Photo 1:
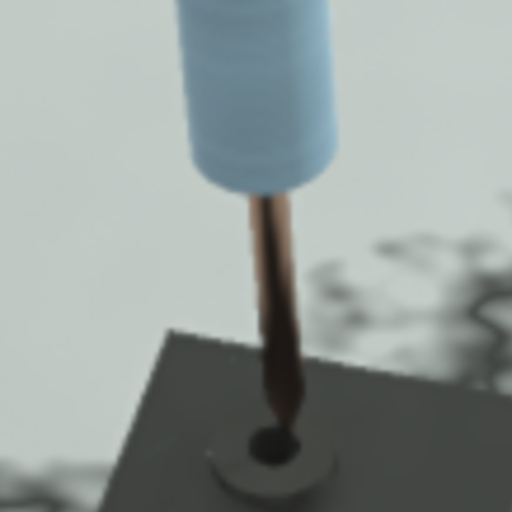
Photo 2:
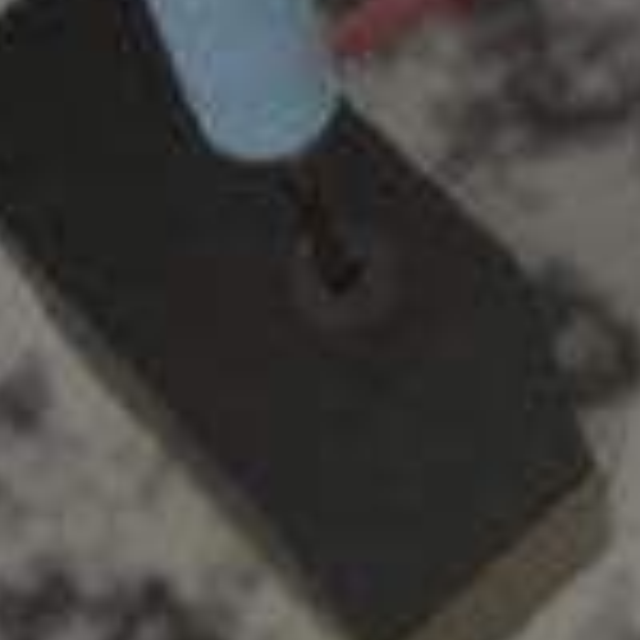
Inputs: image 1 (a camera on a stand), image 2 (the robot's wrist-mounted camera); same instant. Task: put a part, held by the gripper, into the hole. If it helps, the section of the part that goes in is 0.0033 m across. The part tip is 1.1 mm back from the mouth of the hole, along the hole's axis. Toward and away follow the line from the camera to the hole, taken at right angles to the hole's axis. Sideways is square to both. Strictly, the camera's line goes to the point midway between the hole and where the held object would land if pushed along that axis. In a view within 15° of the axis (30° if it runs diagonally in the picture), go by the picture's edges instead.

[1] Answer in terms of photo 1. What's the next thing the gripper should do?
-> Tilt the part's tail end 3.2 deg closer to the camera, pivoting on its tip. Move the part 1.2 mm left. Then guide it straight in.
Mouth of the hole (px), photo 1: [273, 446]
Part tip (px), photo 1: [288, 435]
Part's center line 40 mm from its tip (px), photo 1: [258, 75]
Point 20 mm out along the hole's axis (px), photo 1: [266, 283]
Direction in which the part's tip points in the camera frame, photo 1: [0.10, 0.60, 0.79]
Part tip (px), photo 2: [334, 279]
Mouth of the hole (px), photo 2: [342, 272]
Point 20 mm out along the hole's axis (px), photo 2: [290, 168]
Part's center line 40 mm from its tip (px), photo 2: [250, 49]
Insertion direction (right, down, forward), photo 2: [0.05, 0.33, 0.94]
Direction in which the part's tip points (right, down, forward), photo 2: [-0.01, 0.33, 0.94]
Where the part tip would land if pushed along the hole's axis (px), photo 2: [337, 284]
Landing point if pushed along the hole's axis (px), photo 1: [288, 443]
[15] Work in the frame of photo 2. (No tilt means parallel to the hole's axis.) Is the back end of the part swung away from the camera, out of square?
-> No
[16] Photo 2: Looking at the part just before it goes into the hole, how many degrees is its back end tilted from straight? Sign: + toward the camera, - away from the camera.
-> +1.7°
